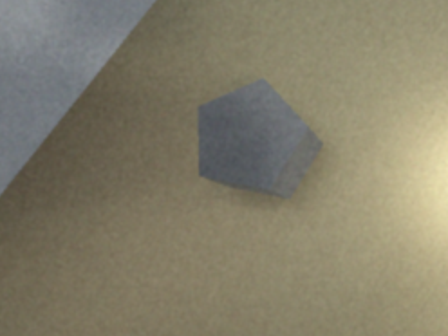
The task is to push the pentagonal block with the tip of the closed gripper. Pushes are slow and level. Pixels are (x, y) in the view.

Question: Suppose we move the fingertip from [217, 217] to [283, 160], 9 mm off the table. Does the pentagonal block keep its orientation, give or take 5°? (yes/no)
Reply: no
